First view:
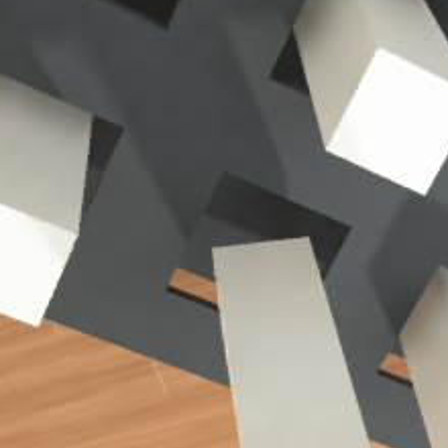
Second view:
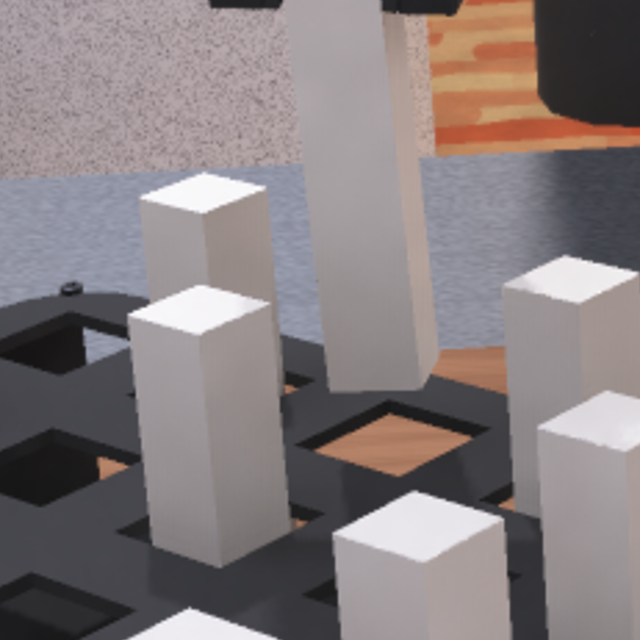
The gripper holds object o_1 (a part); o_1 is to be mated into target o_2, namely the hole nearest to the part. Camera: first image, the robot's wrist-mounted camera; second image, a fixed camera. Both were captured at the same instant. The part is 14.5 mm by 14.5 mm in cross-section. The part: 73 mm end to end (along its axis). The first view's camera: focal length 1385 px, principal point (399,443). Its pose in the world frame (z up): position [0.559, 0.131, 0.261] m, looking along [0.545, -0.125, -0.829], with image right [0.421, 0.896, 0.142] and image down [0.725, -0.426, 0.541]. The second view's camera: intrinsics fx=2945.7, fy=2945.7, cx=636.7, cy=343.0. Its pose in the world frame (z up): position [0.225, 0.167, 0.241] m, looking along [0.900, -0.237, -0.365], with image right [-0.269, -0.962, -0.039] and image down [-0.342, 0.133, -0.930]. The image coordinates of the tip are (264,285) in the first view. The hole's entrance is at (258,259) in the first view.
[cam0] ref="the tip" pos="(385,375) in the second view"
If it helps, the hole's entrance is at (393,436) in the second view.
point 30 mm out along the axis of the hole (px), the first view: (270,350)
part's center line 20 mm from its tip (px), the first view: (279,351)
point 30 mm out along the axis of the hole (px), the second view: (380,257)
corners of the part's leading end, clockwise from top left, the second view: (349,360), (439,357), (421,390), (329,393)
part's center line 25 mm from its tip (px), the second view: (368,222)
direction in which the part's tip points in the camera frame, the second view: [0.07, 0.94, 0.34]
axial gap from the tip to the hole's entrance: 10.8 mm
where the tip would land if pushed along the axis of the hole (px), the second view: (390,438)
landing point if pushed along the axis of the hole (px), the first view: (260,254)

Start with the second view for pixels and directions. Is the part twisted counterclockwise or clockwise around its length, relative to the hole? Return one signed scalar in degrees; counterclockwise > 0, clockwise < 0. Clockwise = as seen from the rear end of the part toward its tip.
31

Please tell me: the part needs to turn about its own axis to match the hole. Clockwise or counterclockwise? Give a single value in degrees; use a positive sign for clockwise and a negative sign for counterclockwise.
31

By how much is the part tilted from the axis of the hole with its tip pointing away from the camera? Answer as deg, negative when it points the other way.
-2

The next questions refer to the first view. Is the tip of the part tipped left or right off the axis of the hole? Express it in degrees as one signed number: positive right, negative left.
-2

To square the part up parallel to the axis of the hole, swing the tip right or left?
right

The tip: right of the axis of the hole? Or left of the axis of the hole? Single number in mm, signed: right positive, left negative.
0.4
